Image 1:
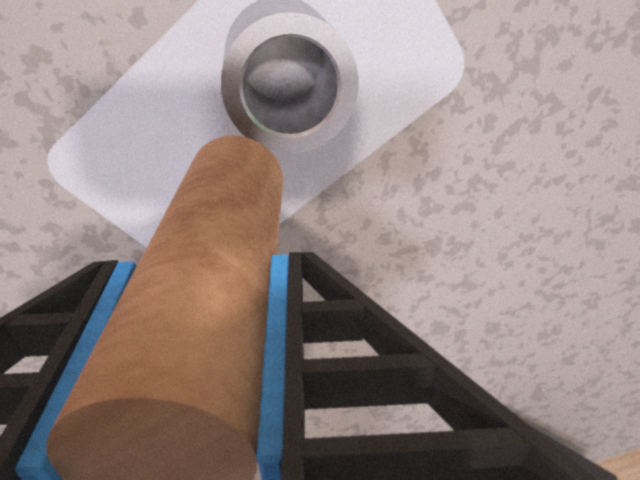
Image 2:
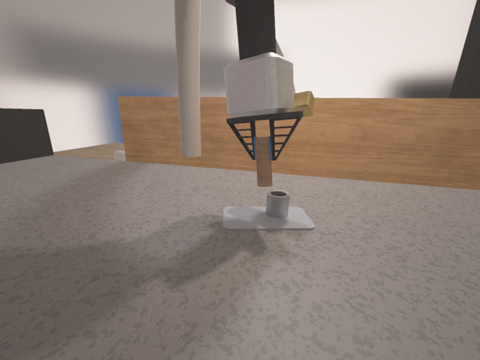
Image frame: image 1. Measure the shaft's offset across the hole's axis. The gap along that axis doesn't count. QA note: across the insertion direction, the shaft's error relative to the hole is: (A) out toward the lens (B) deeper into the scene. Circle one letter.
B
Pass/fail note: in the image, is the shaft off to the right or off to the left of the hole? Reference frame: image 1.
Off to the left
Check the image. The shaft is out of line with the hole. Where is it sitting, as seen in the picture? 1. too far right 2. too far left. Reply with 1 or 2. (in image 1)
2
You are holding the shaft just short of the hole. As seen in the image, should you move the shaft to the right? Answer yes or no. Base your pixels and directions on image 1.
Yes
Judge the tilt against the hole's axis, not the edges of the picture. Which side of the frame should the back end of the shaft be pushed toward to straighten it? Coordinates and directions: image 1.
Right
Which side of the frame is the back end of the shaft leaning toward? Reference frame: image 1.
Left
